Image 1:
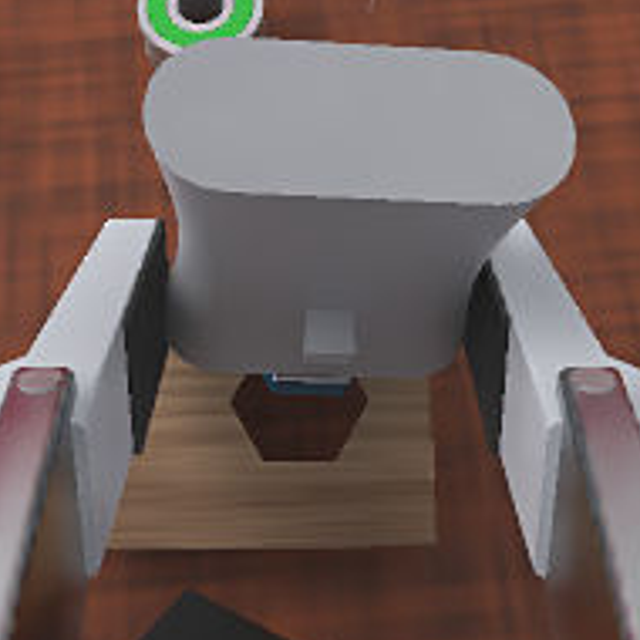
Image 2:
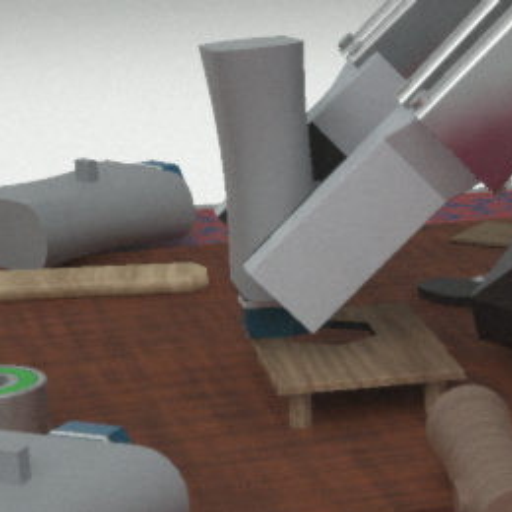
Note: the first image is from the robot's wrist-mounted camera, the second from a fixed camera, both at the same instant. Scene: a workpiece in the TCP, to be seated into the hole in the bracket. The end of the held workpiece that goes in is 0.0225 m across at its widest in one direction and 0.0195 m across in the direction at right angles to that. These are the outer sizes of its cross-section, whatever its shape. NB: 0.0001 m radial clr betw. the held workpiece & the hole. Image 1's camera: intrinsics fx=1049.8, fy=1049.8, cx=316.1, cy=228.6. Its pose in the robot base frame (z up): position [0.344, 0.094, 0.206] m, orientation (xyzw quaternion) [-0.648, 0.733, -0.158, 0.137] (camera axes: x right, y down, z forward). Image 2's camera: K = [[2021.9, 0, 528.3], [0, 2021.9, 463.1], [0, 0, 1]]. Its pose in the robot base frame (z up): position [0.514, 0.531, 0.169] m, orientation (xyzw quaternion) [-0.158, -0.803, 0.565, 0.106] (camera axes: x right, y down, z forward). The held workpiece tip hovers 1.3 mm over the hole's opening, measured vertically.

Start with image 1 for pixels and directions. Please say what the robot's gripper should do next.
Tilt the workpiece's upper end 6 deg to the left and 4 deg toward the viewer, pivoting on its tip. Shift the workpiece 2 mm to the left and 10 mm toward the viewer. Then push it straight in.
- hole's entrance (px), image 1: [299, 401]
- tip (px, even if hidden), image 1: [307, 340]
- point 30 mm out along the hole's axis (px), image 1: [296, 344]
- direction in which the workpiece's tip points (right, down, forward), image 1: [-0.10, 0.47, 0.88]
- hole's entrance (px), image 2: [330, 332]
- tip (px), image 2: [287, 328]
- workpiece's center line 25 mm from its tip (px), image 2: [273, 222]
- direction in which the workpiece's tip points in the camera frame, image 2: [0.10, 0.96, 0.26]
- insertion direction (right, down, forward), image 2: [0.01, 0.94, 0.34]
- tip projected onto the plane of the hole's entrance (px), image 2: [287, 333]
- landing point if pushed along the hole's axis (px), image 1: [307, 342]

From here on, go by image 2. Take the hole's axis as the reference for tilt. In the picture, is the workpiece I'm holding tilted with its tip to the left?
No

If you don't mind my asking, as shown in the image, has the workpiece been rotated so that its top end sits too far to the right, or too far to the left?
Its top end sits 5° too far to the left.
